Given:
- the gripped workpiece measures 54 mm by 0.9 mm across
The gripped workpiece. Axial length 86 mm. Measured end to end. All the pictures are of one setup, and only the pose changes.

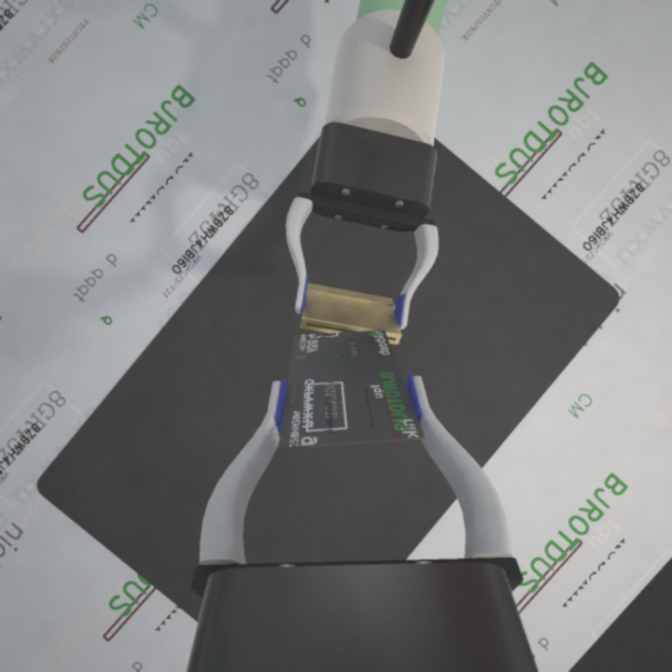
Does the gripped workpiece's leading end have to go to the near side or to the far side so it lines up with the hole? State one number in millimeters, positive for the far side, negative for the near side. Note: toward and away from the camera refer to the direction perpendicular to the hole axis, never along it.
0.8

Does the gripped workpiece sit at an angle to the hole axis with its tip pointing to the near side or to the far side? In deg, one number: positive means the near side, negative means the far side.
-3.6
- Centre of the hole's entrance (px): (351, 331)
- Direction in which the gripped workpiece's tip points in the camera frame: [-0.04, -0.48, 0.88]

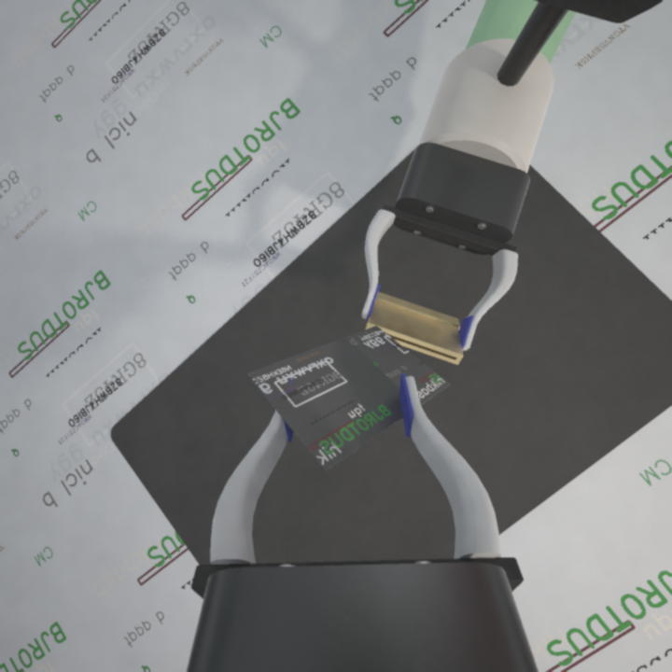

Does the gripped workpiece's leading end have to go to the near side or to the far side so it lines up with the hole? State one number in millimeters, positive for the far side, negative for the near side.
5.5

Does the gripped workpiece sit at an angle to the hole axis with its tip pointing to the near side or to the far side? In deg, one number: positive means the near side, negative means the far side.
-9.1
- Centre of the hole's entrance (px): (412, 344)
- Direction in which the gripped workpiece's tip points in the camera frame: [0.73, -0.26, 0.63]

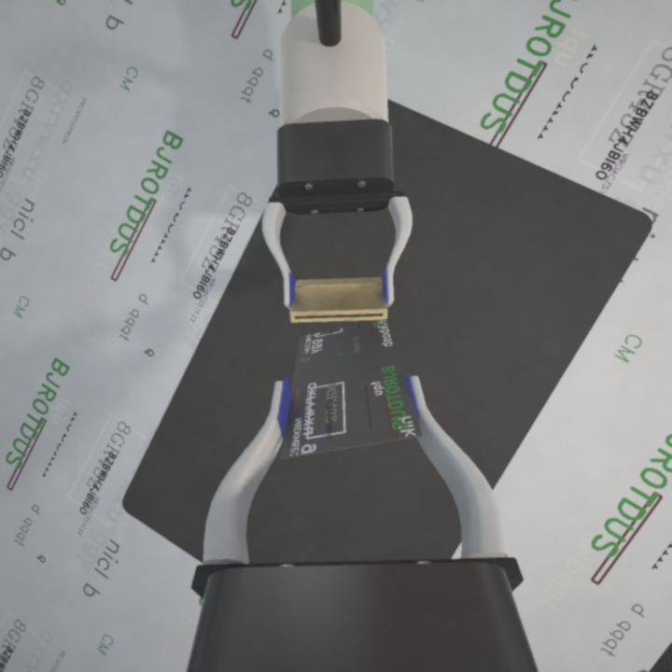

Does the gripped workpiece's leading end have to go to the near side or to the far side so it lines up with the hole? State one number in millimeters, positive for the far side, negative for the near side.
0.0

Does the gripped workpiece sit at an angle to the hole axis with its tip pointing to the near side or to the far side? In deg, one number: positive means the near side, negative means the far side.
-0.3
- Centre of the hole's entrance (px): (338, 316)
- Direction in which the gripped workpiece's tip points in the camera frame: [0.00, -0.54, 0.84]

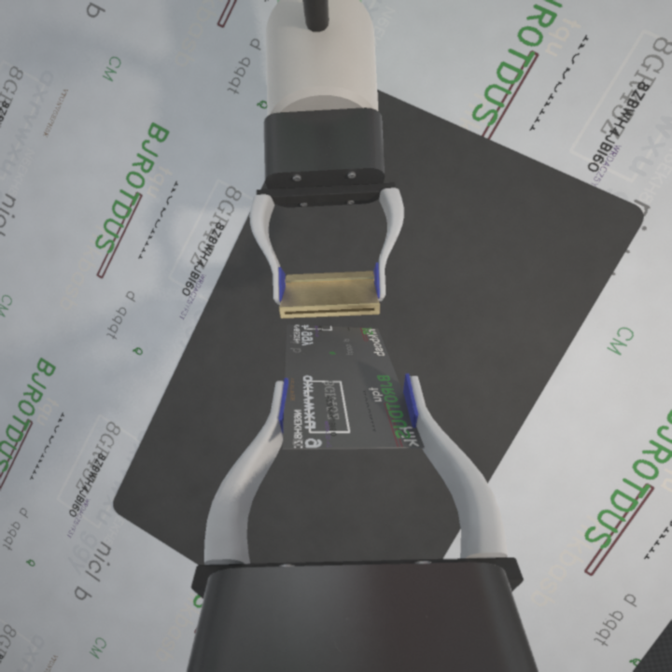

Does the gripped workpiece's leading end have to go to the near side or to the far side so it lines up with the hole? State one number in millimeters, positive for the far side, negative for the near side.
-4.0

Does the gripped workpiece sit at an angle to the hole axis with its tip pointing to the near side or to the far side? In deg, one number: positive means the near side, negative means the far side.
0.0
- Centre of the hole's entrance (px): (329, 311)
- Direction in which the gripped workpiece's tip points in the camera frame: [-0.10, -0.55, 0.83]

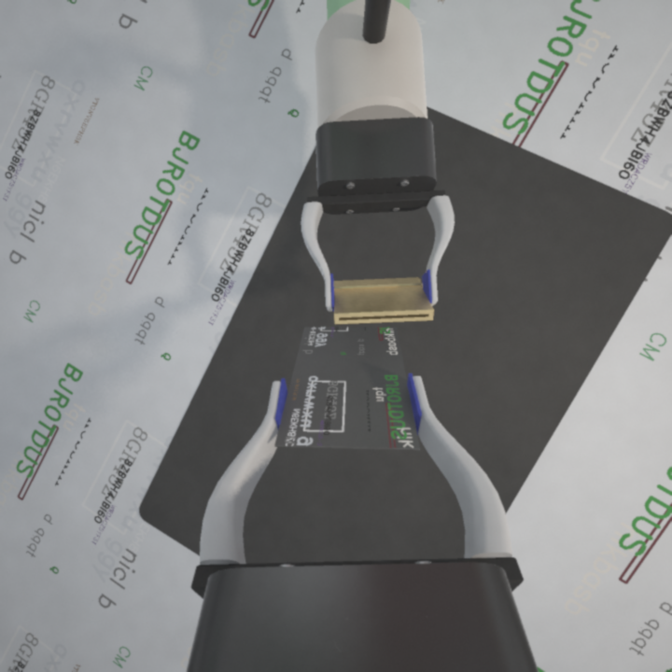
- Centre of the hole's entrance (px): (383, 317)
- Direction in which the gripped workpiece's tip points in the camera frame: [0.05, -0.54, 0.84]

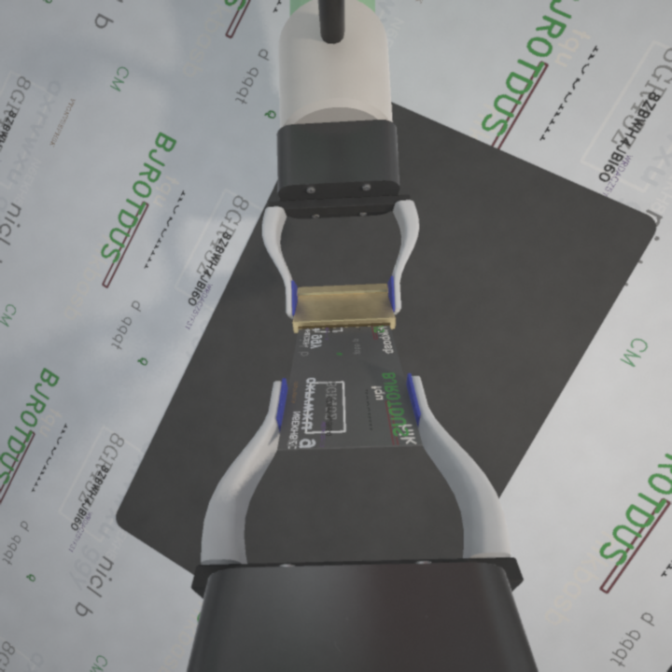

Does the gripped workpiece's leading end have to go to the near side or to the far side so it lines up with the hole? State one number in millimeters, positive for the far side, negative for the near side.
0.0

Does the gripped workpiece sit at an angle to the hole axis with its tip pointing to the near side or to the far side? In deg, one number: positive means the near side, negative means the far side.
0.0
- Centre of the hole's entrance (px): (344, 325)
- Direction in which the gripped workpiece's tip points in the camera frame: [0.00, -0.54, 0.84]

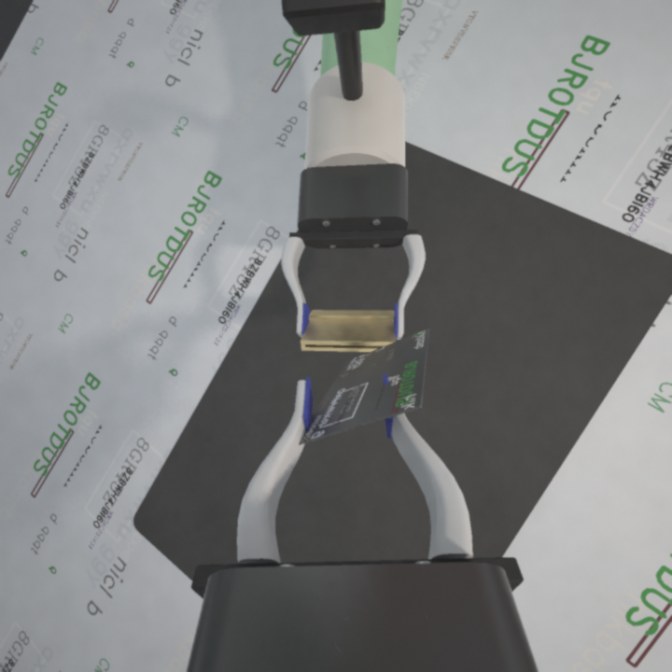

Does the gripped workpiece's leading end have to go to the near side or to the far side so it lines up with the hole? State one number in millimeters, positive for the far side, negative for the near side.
7.3

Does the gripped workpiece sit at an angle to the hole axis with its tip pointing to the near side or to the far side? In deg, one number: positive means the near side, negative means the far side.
-7.6
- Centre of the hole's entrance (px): (347, 346)
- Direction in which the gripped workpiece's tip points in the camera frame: [0.29, -0.32, 0.90]

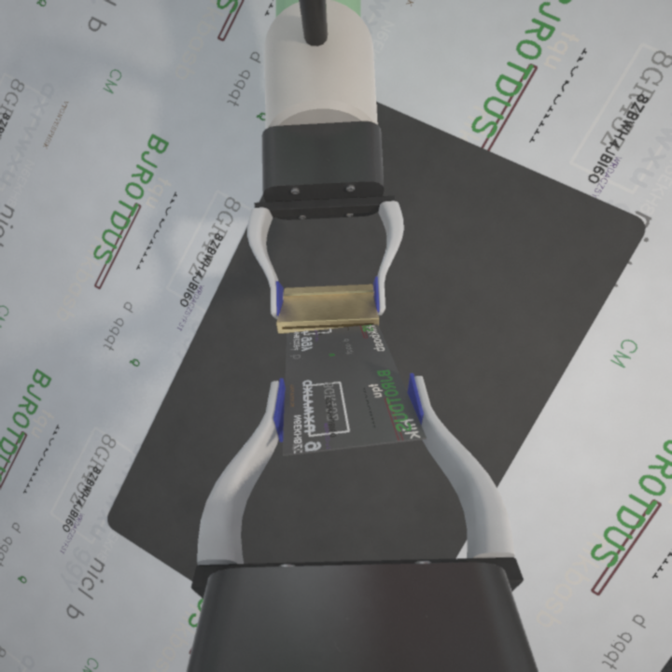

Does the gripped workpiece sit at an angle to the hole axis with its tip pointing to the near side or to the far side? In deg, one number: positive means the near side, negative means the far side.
-0.3
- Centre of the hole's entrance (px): (327, 326)
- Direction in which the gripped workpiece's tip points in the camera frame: [-0.11, -0.53, 0.84]
